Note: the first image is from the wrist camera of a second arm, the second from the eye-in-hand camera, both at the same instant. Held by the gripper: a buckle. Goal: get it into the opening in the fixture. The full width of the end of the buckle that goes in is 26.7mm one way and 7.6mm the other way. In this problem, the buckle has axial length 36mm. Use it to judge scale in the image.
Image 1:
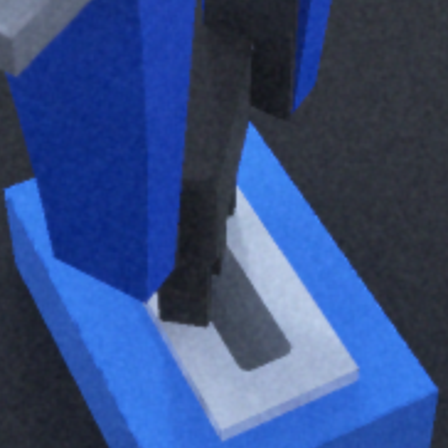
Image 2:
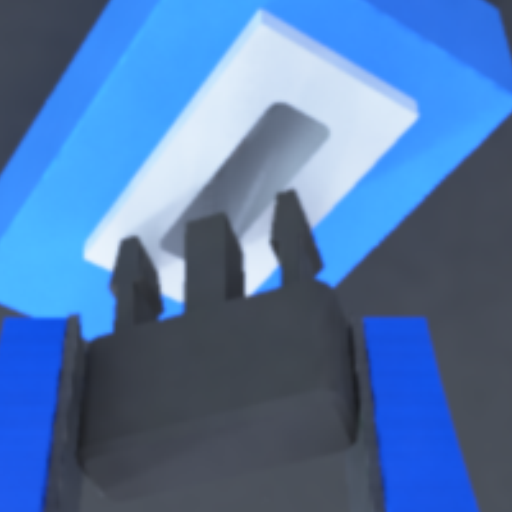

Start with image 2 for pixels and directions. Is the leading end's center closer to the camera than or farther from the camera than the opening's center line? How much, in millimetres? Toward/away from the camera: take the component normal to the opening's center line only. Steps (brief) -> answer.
Image 2: leading end at (215, 235), opening at (240, 191)
Image 1: leading end at (198, 260), opening at (226, 294)
Let g be the gap along the axis, d the offset away from image 2's camera, and s the offset to the right in image 2
s ≈ -3.2 mm
In image 2 it looks 5.5 mm out along the axis: 0.64 g + 0.77 d + 0.01 s = 5.5
In image 1 it looks -4.3 mm across the axis (right is positive): -0.86 d - 0.51 s = -4.3
Solving: g = 0.3 mm, d = 6.9 mm
So: farther, 6.9 mm
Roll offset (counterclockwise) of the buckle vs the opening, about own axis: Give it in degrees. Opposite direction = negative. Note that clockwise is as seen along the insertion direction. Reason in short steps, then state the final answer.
Across its leading end, its midline runs from (130, 260) to (304, 210)
Matched to the opening, that would run from (167, 292) to (268, 172)
So it's rolled about 37° clockwise
So: -37
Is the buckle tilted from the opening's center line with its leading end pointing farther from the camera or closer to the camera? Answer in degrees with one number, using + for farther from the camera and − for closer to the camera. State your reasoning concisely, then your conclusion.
Leading end at (215, 235)
30 mm back along its center line: (215, 412)
If it were straight, that would be at (213, 416)
The difference has a component of 4.4 px closer to the camera
At about 5.6 px/mm, that's 4.4 / 5.6 = 0.8 mm
Its back end leans asin(0.8 / 30) = 2° that way, so its leading end points farther from the camera
So: 2
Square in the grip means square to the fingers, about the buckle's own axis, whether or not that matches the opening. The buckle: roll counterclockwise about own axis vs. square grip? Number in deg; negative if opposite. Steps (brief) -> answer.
Across its leading end, its midline runs from (130, 260) to (304, 210)
Square in the fingers, that would run from (122, 235) to (308, 235)
So it's rolled about 21° counterclockwise
So: 21
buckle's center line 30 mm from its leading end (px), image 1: (198, 129)
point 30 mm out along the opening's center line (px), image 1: (225, 161)
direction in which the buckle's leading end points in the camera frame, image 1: [-0.04, 0.70, 0.71]
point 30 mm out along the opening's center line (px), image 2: (242, 373)
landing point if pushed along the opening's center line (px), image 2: (215, 233)
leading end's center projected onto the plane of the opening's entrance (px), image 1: (198, 262)
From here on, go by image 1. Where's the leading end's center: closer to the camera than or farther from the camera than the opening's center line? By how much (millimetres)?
farther, 6.4 mm
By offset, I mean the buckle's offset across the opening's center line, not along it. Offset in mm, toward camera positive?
-6.4 mm
